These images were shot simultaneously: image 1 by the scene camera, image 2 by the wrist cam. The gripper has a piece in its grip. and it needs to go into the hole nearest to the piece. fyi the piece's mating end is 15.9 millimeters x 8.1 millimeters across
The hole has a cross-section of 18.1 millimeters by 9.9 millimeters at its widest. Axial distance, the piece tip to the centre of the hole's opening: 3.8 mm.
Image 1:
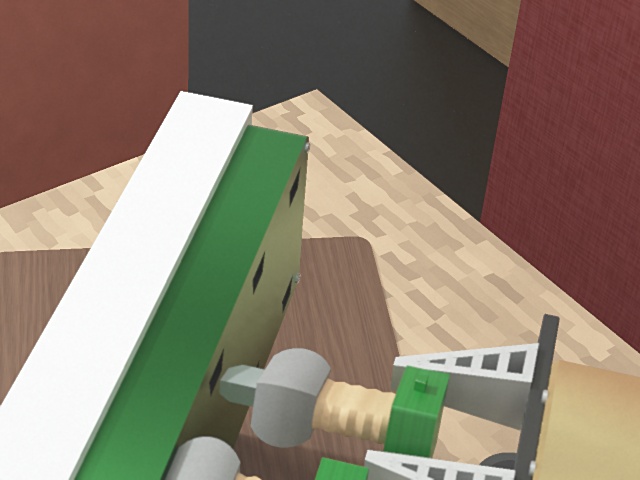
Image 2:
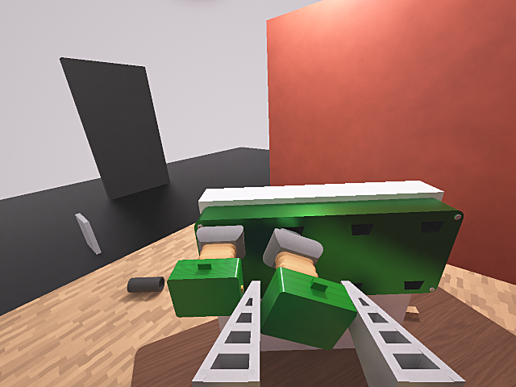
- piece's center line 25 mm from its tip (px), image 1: [293, 397]
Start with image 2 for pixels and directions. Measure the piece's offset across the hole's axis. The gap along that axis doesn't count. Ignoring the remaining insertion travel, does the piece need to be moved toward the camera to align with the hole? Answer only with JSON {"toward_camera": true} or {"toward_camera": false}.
{"toward_camera": false}
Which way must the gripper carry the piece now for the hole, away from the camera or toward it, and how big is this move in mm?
Away from the camera, 2.7 mm.
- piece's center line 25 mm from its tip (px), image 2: [292, 253]
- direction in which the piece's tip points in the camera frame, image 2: [0.00, -0.38, 0.92]
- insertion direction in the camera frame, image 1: [-0.97, -0.20, 0.14]
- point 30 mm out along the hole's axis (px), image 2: [299, 256]
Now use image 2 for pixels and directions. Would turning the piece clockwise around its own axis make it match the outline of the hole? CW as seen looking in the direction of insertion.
no
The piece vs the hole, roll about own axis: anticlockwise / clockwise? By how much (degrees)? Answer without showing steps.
22° clockwise
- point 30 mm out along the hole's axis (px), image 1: [299, 392]
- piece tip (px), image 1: [223, 381]
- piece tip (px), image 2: [287, 233]
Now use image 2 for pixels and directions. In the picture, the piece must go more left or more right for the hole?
More right
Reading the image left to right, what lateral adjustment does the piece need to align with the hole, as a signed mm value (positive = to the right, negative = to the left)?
+3.7 mm
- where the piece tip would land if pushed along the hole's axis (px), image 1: [213, 379]
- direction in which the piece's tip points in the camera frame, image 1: [-0.97, -0.20, 0.15]
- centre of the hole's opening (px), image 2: [292, 232]
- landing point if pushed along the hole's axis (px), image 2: [287, 230]
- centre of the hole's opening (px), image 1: [216, 374]
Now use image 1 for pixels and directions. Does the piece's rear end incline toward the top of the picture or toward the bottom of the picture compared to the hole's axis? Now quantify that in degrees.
0°
